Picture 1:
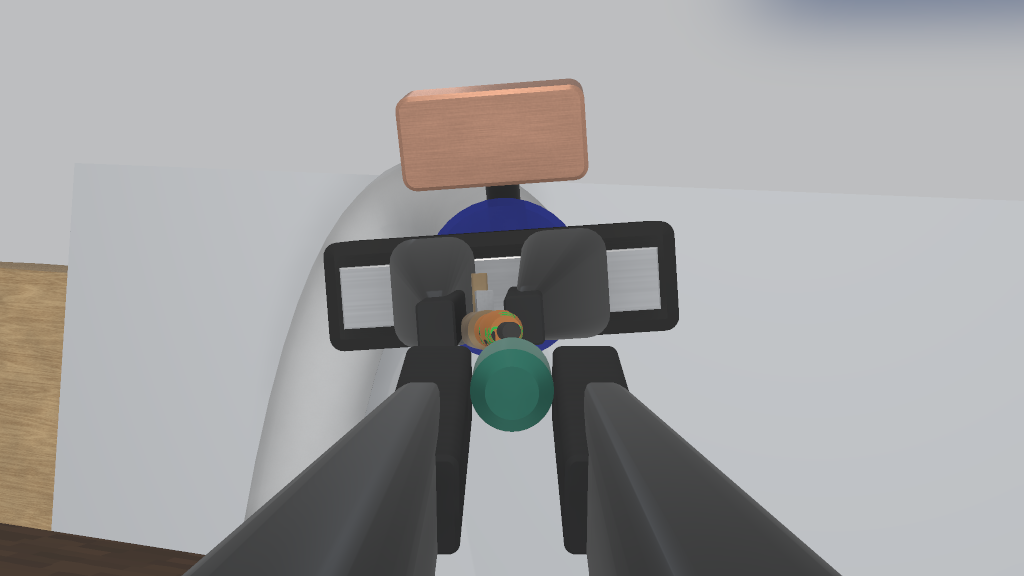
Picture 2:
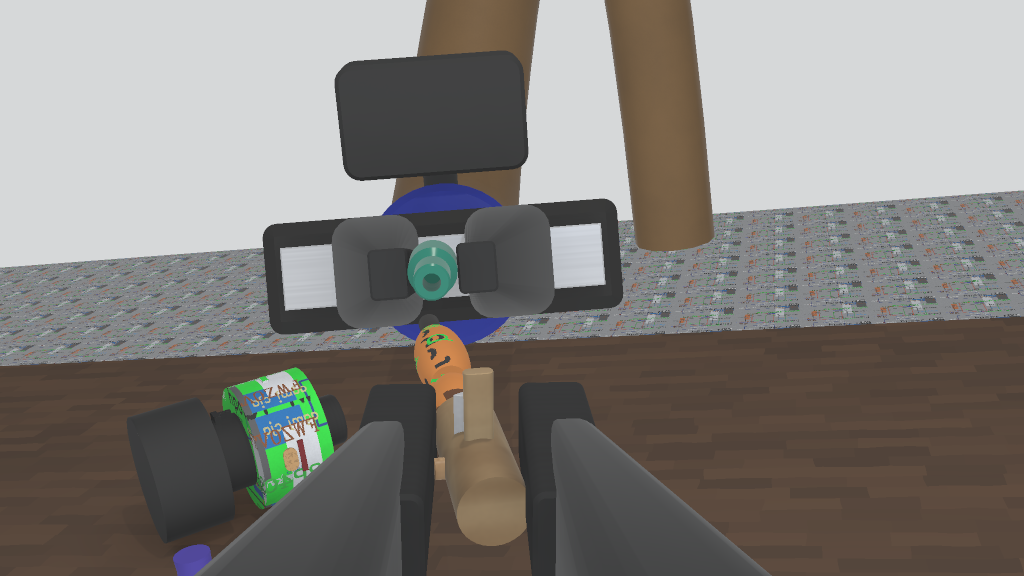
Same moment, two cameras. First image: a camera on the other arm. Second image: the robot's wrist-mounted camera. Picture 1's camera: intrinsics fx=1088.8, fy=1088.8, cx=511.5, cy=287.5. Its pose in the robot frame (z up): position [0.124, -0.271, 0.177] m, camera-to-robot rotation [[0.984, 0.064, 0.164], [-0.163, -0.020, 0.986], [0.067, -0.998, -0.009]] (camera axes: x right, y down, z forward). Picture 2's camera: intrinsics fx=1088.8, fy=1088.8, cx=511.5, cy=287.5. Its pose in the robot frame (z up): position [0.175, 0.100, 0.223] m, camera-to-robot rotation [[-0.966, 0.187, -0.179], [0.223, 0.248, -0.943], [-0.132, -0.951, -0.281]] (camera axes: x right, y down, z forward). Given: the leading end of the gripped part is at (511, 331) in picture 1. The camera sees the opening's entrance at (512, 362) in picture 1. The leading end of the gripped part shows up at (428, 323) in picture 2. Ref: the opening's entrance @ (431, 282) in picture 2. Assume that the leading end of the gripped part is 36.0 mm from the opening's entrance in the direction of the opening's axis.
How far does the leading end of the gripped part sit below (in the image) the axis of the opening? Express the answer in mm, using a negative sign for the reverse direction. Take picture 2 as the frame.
0

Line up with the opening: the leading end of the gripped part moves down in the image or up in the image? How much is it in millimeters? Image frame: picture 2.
0 mm

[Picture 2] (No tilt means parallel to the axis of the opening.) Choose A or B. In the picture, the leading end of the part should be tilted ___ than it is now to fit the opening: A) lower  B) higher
A

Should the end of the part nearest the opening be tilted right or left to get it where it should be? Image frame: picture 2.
right

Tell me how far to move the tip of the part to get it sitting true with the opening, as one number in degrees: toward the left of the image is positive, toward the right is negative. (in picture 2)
-7.7°
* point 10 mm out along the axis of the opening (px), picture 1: (512, 352)
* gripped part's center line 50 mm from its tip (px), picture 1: (484, 330)
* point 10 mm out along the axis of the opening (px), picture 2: (430, 292)
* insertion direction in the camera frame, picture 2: [-0.06, -0.20, 0.98]
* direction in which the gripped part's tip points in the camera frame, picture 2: [-0.19, -0.30, 0.93]
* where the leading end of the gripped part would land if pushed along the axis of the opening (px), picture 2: (432, 283)
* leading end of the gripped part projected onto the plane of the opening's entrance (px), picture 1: (511, 363)
